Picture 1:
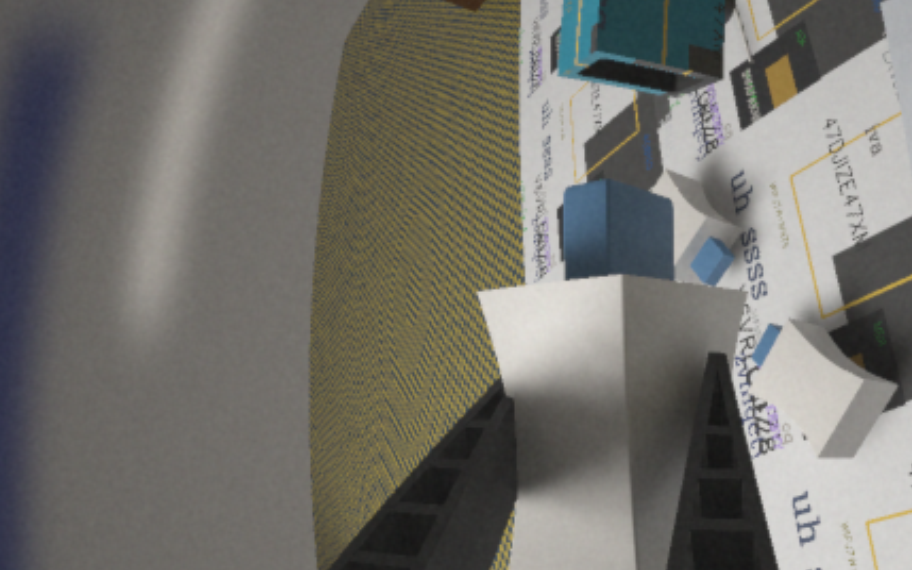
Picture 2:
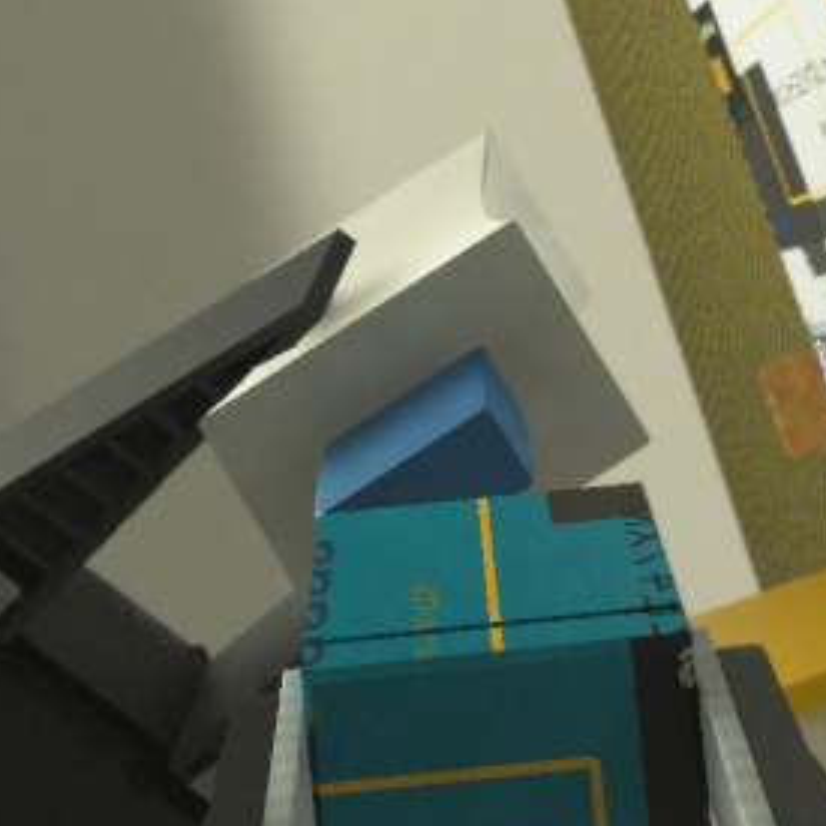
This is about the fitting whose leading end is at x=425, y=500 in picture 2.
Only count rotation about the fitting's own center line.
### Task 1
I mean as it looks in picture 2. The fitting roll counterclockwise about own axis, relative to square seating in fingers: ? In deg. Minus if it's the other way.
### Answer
-20.7
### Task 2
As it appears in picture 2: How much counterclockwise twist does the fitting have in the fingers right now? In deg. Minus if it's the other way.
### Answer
-20.7
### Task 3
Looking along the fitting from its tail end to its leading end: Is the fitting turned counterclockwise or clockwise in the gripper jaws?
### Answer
counterclockwise
